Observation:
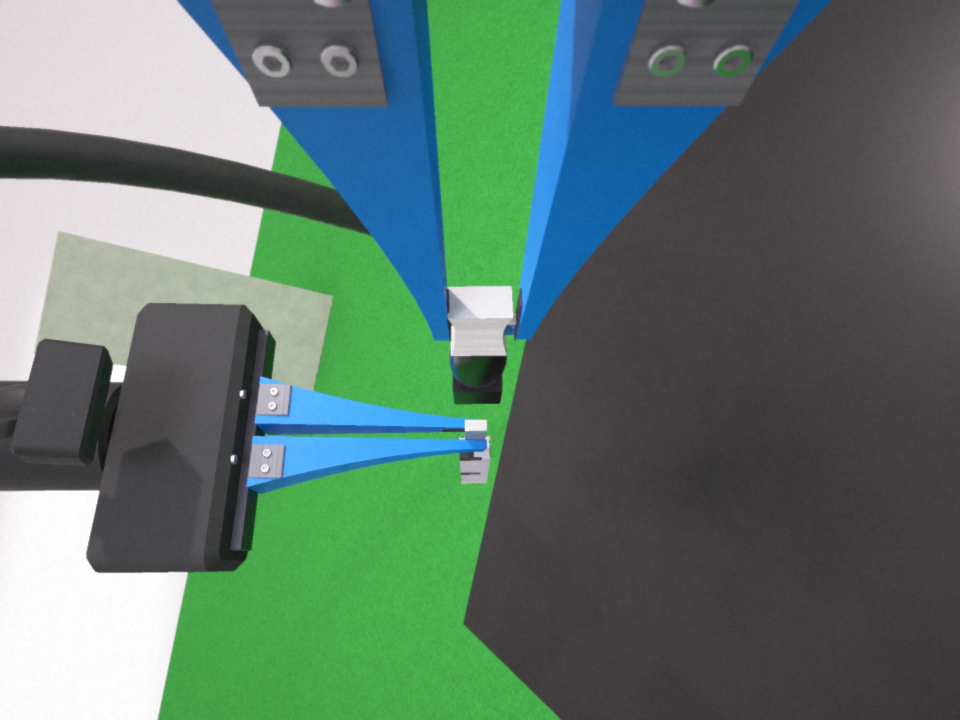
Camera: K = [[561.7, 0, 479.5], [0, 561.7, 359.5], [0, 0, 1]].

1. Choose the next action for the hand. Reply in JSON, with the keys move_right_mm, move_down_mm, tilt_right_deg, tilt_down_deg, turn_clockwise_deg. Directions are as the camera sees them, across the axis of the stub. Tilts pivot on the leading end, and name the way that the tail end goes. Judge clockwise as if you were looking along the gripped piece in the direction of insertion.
{"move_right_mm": 0.0, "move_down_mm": 0.0, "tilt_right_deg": 0, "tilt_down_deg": 0, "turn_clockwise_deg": 0}
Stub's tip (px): (475,425)
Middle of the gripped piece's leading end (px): (476,388)
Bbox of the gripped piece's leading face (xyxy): [453, 372, 500, 404]
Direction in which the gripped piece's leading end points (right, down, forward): [-0.02, 0.35, 0.93]
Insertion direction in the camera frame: [-0.02, 0.35, 0.93]
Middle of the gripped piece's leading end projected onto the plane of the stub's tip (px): (475,425)
